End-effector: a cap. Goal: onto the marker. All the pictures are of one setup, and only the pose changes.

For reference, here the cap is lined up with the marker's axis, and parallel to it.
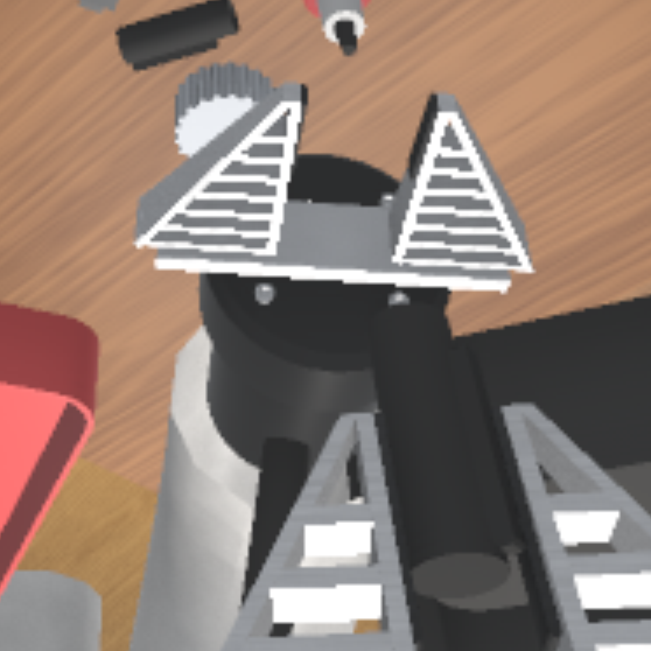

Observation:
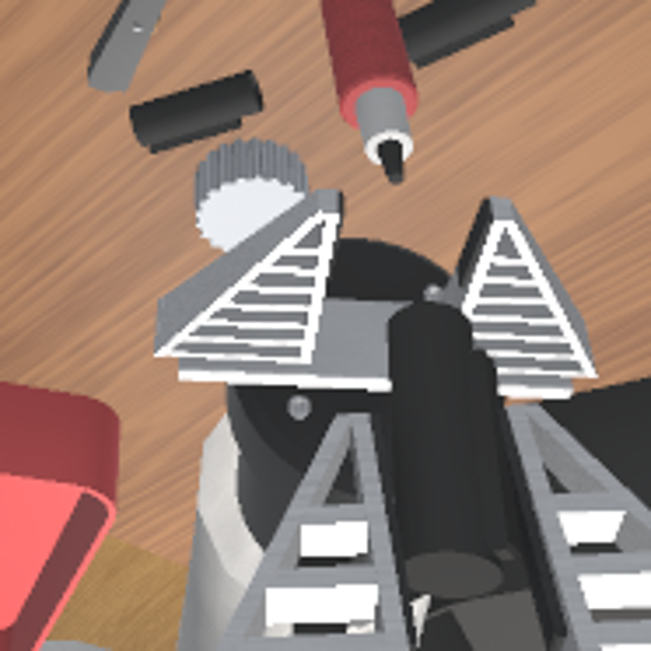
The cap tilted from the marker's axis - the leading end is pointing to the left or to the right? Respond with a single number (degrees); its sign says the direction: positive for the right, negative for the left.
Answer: 7

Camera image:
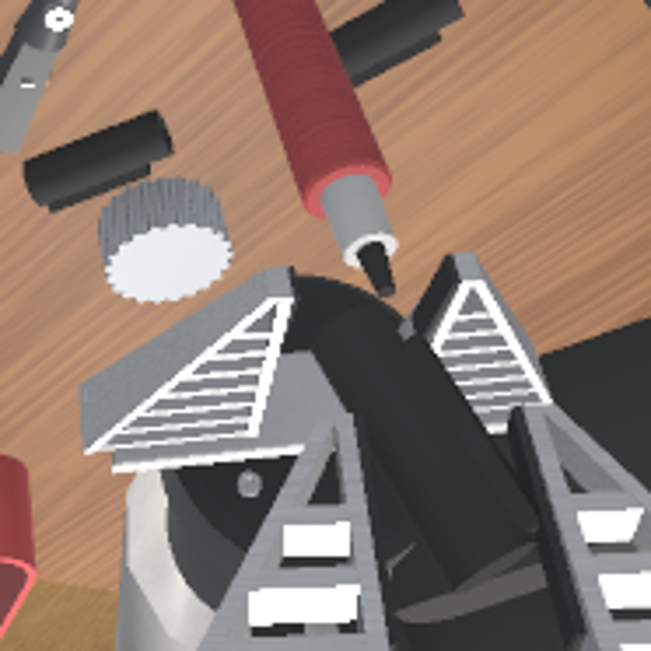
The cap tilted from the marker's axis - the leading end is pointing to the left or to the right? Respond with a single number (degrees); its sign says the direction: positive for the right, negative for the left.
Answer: -12
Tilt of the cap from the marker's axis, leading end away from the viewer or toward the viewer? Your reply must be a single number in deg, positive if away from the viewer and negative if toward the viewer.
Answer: -10

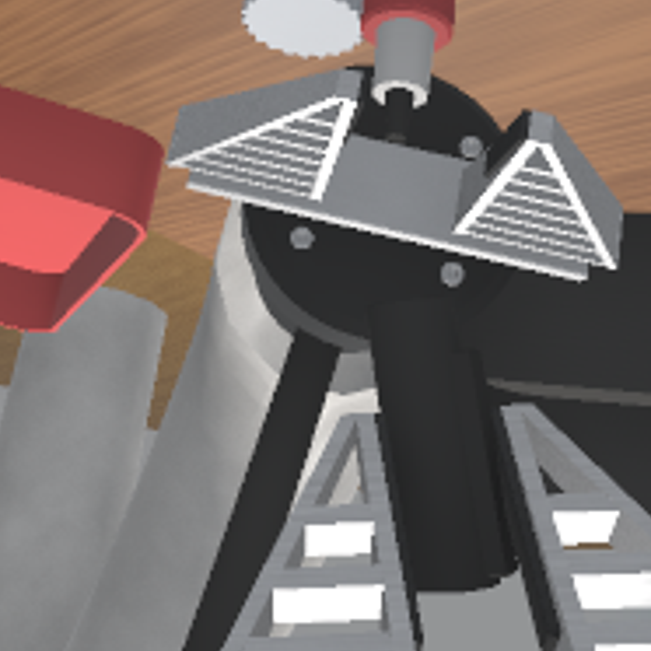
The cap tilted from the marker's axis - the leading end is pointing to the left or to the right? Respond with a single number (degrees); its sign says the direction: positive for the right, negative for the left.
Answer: -14
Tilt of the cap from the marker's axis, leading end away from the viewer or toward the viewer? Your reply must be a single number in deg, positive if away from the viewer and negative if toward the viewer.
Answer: -13

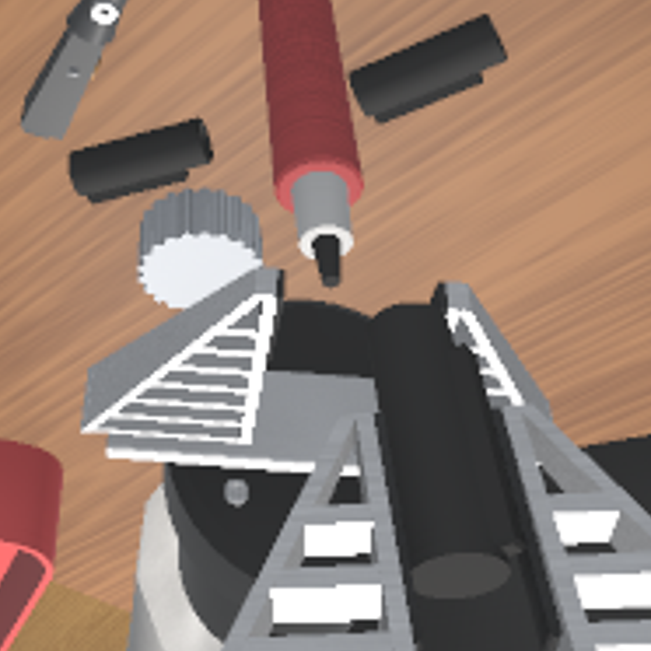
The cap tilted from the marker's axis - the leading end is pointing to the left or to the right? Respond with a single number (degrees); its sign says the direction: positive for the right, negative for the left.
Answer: -1
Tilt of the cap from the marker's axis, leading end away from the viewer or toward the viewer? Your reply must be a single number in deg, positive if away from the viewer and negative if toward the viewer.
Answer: 0

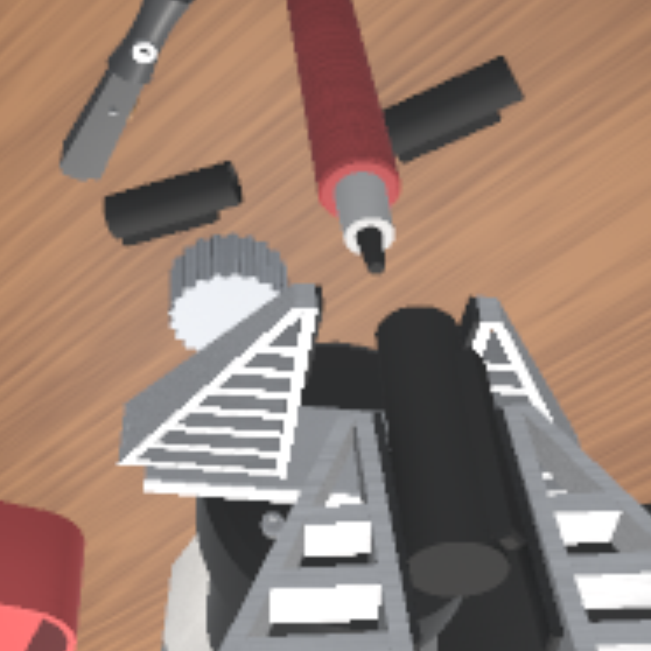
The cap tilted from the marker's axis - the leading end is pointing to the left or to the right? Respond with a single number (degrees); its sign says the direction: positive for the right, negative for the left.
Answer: 3
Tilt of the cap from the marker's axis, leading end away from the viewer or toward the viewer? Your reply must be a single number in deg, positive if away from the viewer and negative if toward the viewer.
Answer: -1

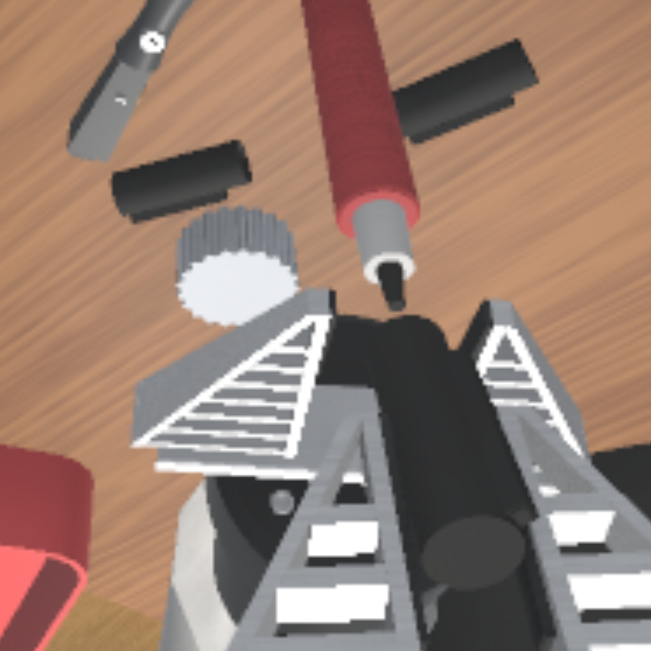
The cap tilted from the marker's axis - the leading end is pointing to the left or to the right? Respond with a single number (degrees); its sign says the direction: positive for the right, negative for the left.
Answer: -5
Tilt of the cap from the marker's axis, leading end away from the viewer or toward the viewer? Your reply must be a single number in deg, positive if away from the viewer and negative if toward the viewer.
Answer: 14

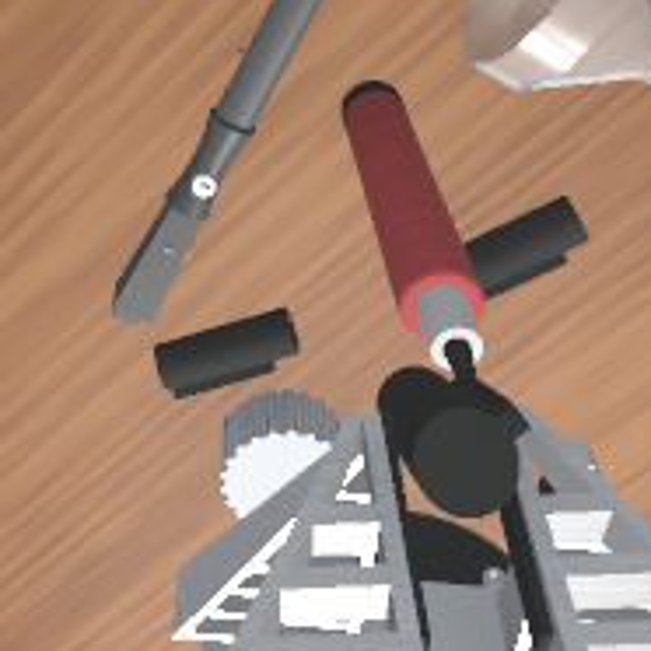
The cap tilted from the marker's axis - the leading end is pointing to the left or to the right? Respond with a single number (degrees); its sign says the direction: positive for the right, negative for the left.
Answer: -7
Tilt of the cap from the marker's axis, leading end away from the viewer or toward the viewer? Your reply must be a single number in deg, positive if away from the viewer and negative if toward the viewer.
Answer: 31
